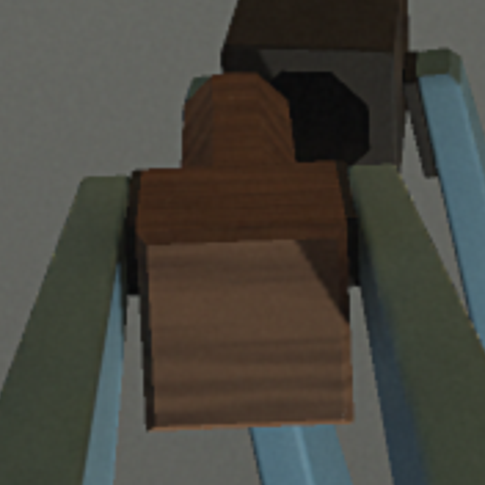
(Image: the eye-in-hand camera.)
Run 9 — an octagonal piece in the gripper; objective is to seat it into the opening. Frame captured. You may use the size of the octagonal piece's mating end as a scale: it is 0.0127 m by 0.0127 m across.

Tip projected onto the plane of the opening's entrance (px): (238, 116)

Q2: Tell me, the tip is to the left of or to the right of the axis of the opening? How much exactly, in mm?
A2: Left, 8.6 mm

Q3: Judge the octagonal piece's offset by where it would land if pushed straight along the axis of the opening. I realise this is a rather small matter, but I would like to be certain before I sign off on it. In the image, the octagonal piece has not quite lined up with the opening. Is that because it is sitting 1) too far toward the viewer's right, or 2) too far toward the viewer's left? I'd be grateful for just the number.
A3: 2
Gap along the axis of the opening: 1.7 mm

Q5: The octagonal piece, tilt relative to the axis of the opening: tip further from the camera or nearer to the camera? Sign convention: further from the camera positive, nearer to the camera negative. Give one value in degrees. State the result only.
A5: 12
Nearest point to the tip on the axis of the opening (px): (307, 132)
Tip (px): (236, 123)
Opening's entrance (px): (309, 125)
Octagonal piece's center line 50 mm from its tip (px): (245, 318)
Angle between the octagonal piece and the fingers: 0°
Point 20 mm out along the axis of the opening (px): (289, 218)

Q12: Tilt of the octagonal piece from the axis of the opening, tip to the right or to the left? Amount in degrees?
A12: Left, 7°

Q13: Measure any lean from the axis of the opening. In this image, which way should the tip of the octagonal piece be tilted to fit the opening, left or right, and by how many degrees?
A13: Right, 7 degrees
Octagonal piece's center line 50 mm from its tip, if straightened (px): (157, 397)
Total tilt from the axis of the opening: 14°
